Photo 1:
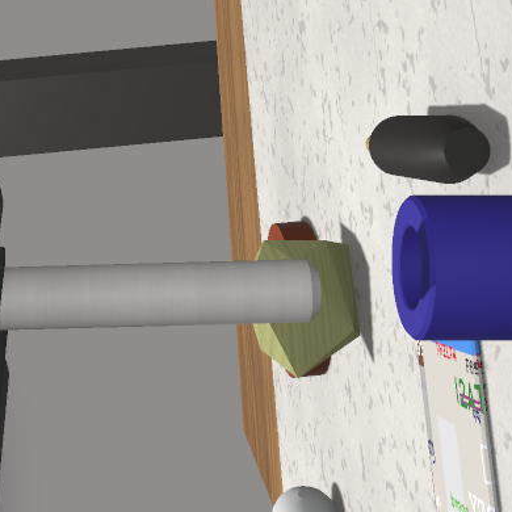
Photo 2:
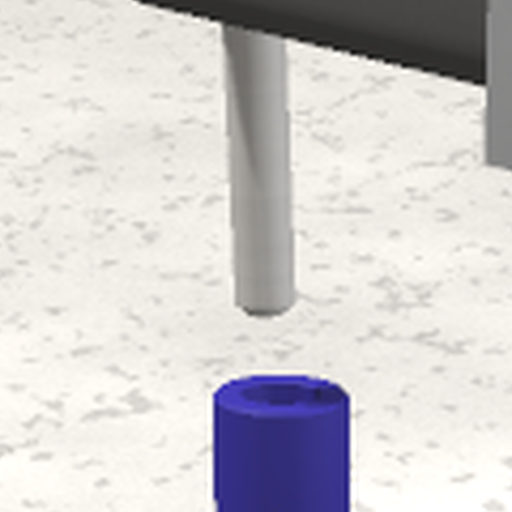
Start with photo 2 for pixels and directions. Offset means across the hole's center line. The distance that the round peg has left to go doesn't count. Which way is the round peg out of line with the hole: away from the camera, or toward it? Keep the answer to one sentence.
It is out of line toward the camera.
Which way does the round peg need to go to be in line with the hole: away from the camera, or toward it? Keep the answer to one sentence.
It needs to go away from the camera.
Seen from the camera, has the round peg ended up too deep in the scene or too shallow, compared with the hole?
Too shallow
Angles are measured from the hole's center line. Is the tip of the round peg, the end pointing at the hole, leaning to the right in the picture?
Yes
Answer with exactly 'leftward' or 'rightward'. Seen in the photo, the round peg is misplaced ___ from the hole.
leftward
